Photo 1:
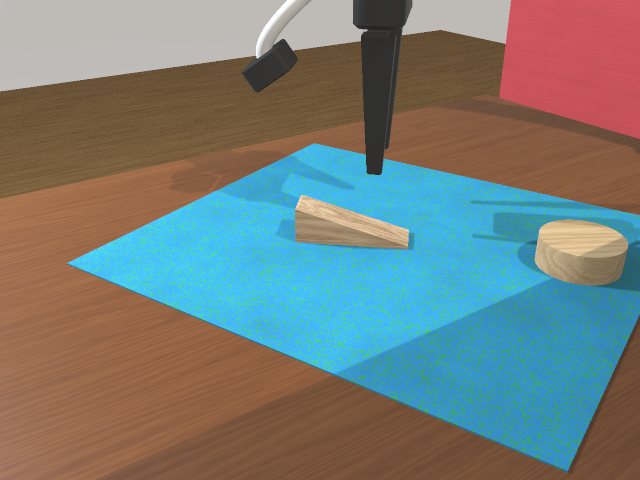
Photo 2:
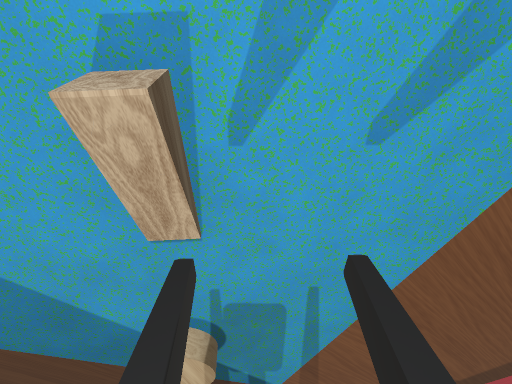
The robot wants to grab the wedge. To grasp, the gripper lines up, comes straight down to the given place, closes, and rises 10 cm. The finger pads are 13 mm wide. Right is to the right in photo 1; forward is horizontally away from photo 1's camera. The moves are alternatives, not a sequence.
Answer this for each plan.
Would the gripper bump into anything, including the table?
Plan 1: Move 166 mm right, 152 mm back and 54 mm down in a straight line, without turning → Yes.
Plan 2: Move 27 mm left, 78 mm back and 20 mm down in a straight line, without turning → No.
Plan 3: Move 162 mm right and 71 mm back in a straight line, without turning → No.
